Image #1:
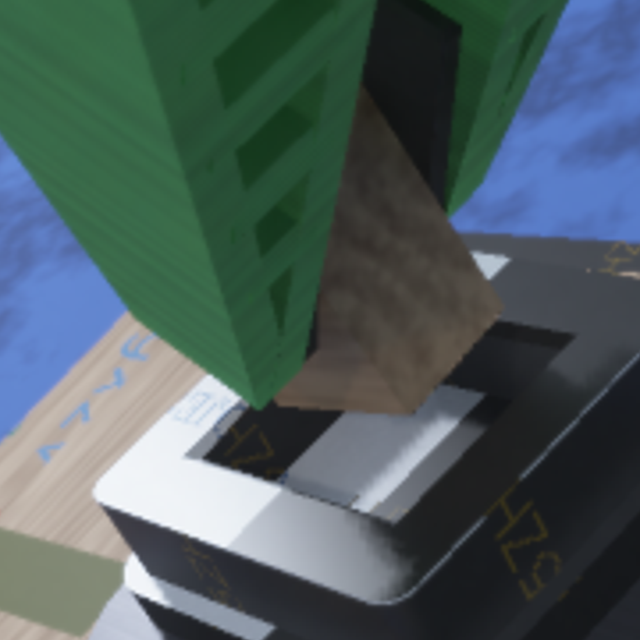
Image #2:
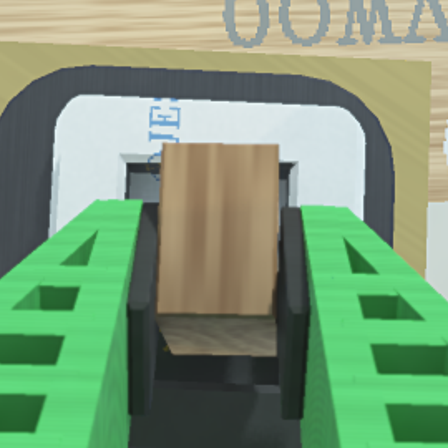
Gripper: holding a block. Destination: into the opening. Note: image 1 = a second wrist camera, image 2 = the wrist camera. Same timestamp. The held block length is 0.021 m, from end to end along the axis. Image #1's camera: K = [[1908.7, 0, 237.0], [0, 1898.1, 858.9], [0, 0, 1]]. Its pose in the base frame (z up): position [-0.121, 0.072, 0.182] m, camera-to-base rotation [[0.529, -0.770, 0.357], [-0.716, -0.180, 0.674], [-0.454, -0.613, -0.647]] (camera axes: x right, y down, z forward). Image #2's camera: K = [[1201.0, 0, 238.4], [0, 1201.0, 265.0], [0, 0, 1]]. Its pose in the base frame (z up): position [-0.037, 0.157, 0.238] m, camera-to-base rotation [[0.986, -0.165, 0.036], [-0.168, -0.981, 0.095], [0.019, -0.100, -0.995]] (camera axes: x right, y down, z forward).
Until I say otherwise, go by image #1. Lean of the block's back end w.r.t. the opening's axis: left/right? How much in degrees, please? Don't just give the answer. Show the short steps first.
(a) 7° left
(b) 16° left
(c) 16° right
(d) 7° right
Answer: Bottom at (389, 361)
10 mm back along its center line: (317, 258)
If it were straight, that would be at (334, 254)
The difference has a component of 16.5 px left
At about 14.04 px/mm, that's 16.5 / 14.04 = 1.2 mm
Its back end leans asin(1.2 / 10) = 7° that way, so its bottom points right
So: a

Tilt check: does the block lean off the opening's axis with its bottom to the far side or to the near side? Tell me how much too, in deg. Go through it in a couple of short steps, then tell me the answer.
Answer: If it were straight, the block would be seen about 60° from end-on
It's seen about 65° from end-on
Its back end leans 65 - 60 = 5° to the far side, so its bottom points to the near side
So: Near side, 5°

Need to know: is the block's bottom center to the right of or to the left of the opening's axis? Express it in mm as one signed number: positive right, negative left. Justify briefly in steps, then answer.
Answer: Bottom at (389, 361), opening at (369, 399)
Gap along the axis ≈ 1.6 mm
Pushed straight in, it lands at (398, 378)
Its miss has a component of 35.2 px right
Scale that way ≈ 13.35 px/mm
Offset = 35.2 / 13.35 = 2.6 mm
So: 2.6

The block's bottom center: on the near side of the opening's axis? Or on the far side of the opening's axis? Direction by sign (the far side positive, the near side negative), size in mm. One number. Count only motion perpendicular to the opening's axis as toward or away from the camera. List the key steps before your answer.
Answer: Bottom at (389, 361), opening at (369, 399)
Gap along the axis ≈ 1.6 mm
Pushed straight in, it lands at (398, 378)
Its miss has a component of 4.1 px to the far side
Scale that way ≈ 6.81 px/mm
Offset = 4.1 / 6.81 = 0.6 mm
So: 0.6

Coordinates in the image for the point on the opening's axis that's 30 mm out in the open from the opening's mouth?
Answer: (183, 51)

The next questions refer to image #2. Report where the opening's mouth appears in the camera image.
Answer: (203, 272)

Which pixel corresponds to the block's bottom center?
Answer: (226, 279)

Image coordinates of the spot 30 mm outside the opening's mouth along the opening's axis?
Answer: (199, 239)

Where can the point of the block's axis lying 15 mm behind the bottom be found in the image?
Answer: (220, 243)

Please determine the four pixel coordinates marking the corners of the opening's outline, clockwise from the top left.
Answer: (125, 161), (290, 168), (282, 385), (114, 378)

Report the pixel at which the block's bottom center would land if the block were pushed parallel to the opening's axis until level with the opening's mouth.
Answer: (226, 280)

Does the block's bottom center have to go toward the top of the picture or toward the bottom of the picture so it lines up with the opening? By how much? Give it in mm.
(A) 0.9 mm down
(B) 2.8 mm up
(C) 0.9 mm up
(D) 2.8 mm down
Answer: C

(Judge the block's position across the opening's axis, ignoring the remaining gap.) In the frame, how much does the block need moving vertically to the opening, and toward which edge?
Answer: 0.9 mm, toward the top edge
